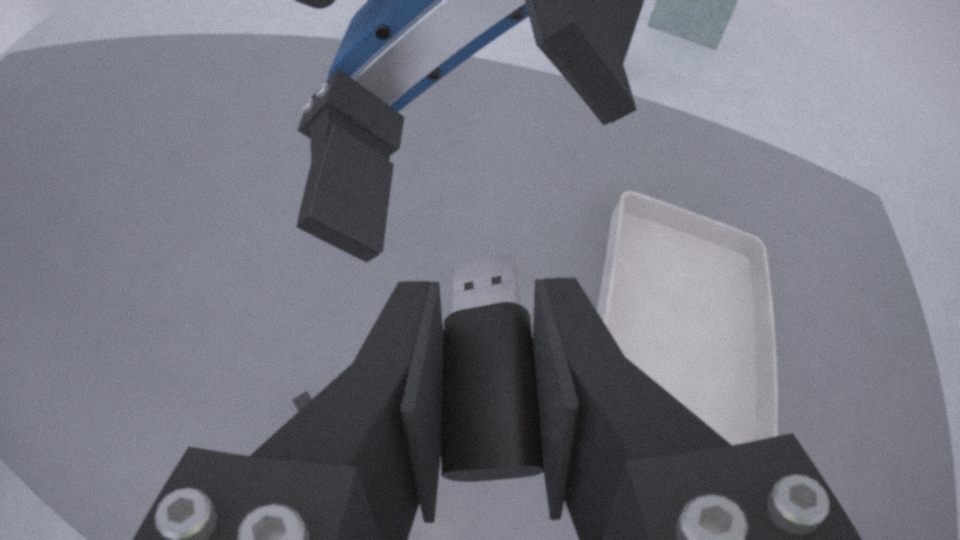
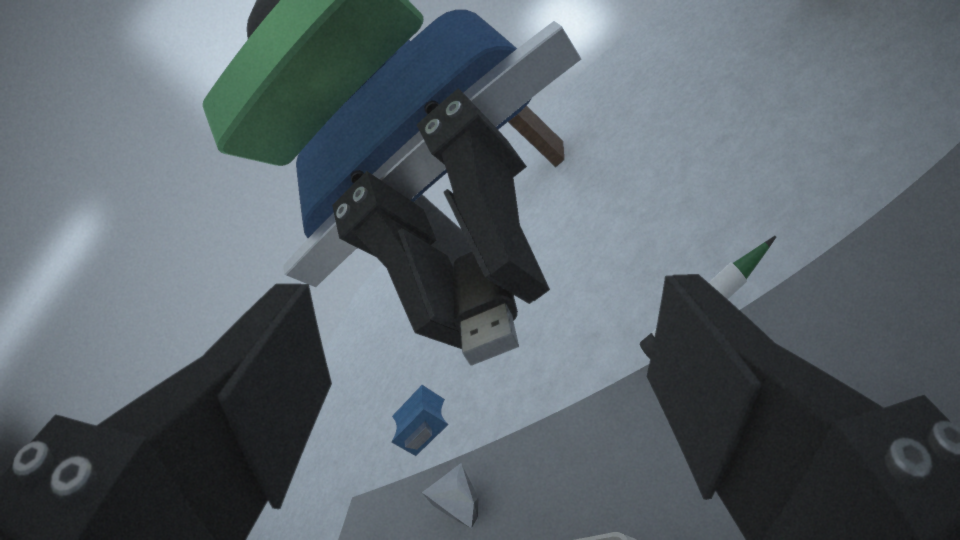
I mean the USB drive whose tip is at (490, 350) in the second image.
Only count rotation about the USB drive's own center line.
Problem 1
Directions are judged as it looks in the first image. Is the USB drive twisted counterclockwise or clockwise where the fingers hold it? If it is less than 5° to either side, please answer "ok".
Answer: Counterclockwise
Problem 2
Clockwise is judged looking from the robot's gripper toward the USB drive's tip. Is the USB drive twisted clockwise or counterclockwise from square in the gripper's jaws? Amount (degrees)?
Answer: 15.8° counterclockwise
